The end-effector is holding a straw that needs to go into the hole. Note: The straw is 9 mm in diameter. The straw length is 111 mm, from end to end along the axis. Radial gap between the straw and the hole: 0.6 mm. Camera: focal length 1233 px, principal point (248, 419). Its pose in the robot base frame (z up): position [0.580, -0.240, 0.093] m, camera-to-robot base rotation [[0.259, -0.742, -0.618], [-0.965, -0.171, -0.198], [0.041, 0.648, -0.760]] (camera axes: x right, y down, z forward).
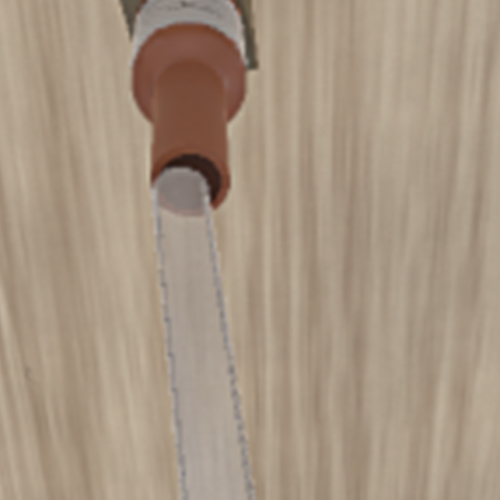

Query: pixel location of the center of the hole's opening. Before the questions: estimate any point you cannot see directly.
(190, 182)
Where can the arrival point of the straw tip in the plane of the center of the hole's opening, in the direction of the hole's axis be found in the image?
(179, 180)
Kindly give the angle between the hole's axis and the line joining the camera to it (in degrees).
30°
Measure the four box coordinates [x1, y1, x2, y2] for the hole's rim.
[158, 153, 221, 209]
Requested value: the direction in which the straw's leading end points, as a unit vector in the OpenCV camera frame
[-0.11, -0.71, 0.70]
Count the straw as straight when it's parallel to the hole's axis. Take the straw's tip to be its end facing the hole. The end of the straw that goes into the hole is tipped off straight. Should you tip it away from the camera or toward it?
away
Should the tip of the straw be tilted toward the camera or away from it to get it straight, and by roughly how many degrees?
Away from the camera, 5°
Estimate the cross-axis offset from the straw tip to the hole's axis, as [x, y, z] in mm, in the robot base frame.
[0.1, -1.8, 0.0]
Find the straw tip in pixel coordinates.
(179, 191)
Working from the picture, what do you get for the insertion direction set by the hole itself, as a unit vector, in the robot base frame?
[0.00, 0.00, -1.00]
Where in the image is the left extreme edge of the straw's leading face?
(150, 192)
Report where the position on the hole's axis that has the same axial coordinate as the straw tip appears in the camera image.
(190, 193)
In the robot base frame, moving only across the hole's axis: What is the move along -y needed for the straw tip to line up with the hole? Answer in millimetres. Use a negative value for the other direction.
1.8
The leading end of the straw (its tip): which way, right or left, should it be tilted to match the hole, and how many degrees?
Right, 4°
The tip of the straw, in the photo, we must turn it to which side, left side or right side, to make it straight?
right
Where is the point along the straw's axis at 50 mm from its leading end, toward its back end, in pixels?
(207, 415)
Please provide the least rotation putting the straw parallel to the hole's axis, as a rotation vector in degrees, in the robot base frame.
[-5, 4, 0]
